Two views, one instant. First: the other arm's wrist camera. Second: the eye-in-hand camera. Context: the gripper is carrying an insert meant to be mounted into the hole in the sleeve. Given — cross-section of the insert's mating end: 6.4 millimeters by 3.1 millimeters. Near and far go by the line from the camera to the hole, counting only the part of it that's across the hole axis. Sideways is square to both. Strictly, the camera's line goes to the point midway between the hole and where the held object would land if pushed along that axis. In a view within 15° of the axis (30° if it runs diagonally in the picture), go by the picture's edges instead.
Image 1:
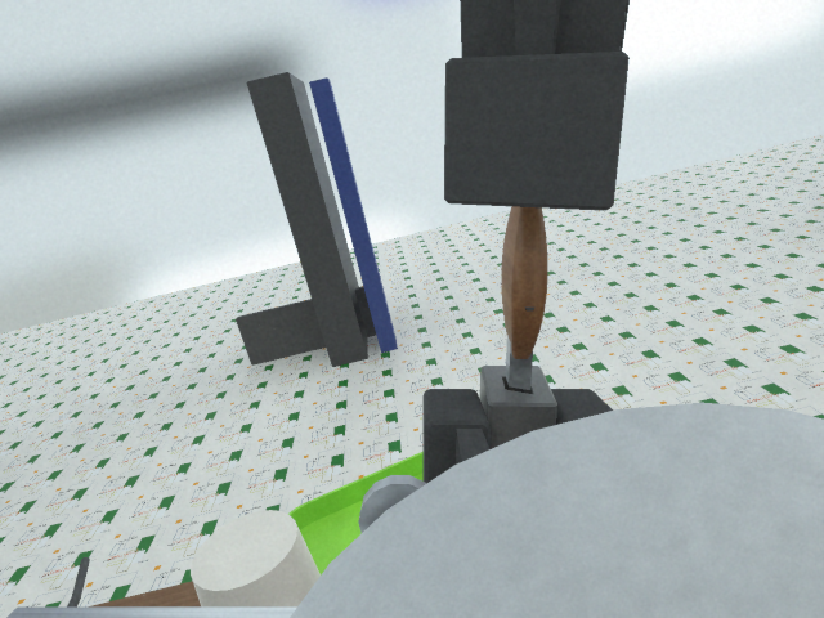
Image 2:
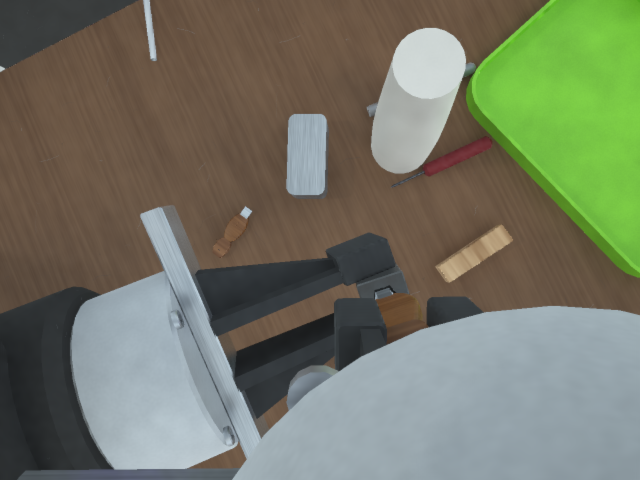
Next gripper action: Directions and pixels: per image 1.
It's lined up and straight, so push it straight in.
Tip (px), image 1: [516, 381]
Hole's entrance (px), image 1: [516, 382]
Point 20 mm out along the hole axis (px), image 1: [524, 256]
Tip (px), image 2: [383, 294]
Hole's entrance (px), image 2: [384, 294]
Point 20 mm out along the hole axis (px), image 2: [395, 318]
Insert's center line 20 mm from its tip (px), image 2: [394, 318]
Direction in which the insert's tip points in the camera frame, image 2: [0.01, -0.16, 0.99]
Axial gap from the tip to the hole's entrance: 0 mm
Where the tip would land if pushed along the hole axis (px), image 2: [383, 294]
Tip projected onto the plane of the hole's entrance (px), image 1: [516, 383]
